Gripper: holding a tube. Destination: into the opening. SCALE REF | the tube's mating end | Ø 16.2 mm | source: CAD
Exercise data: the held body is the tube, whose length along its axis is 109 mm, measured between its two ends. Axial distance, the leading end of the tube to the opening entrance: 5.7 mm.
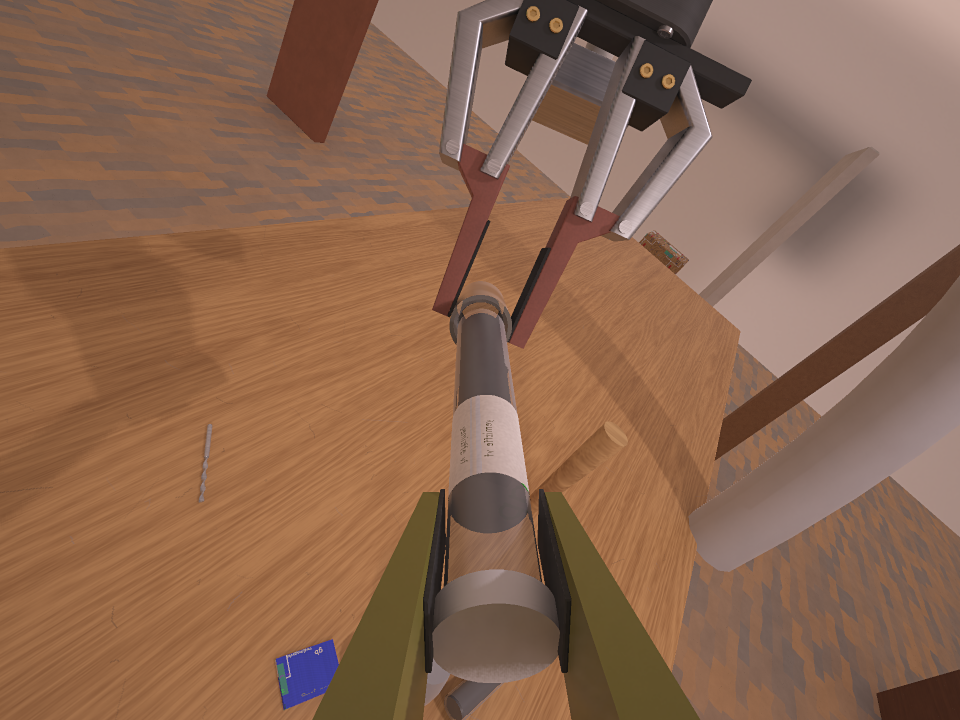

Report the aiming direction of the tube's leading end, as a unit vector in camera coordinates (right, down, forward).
[-0.02, -0.48, 0.88]

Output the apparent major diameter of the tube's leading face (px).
42 px

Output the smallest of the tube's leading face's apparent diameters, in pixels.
38 px

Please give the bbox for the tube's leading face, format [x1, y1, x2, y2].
[459, 309, 502, 348]

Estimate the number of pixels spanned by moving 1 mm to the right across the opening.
2.8

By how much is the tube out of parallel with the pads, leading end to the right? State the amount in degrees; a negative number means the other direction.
-1

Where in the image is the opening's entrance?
(480, 326)

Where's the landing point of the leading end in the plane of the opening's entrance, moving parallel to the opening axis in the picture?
(481, 326)

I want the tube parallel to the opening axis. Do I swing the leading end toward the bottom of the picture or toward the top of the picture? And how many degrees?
down, 15°

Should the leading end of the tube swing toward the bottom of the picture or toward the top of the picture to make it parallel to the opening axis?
down

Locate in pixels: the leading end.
(481, 329)

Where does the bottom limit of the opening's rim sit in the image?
(480, 349)

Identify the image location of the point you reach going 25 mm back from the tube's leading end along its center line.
(482, 364)

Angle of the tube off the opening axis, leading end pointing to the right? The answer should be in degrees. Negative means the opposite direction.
-1

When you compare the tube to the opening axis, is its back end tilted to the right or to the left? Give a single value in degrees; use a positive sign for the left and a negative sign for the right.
-1
